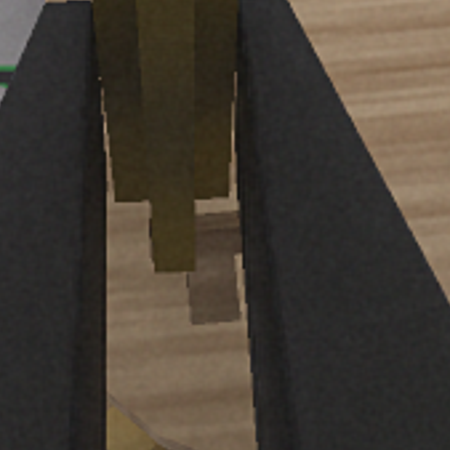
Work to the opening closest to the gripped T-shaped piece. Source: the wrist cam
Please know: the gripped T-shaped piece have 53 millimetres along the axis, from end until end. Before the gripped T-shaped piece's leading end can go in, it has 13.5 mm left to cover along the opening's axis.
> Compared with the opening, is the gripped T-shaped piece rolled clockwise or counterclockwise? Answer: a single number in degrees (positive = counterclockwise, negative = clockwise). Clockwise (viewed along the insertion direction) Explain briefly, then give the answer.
Across its tip, its midline runs from [123, 223] to [222, 220]
Matched to the opening, that would run from [123, 225] to [222, 218]
So it's rolled about 2° clockwise
Answer: -2
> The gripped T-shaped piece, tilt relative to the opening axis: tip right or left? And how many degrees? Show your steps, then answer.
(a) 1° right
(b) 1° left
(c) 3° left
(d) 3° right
Tip at [173, 221]
30 mm back along its center line: [165, 15]
If it were straight, that would be at [139, 18]
The difference has a component of 25.9 px right
At about 16.94 px/mm, that's 25.9 / 16.94 = 1.5 mm
Its upper end leans asin(1.5 / 30) = 3° that way, so its tip points left
Answer: c
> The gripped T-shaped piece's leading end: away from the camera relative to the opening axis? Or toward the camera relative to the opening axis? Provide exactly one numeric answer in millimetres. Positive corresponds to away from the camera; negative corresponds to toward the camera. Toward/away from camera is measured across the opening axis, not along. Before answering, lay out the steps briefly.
Tip at [173, 221], opening at [210, 267]
Gap along the axis ≈ 13.5 mm
Pushed straight in, it lands at [183, 285]
Its miss has a component of 14.4 px toward the camera
Scale that way ≈ 11.03 px/mm
Offset = 14.4 / 11.03 = 1.3 mm
Answer: -1.3
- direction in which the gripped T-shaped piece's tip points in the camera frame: [0.00, 0.49, 0.87]
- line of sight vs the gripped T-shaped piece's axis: 24°
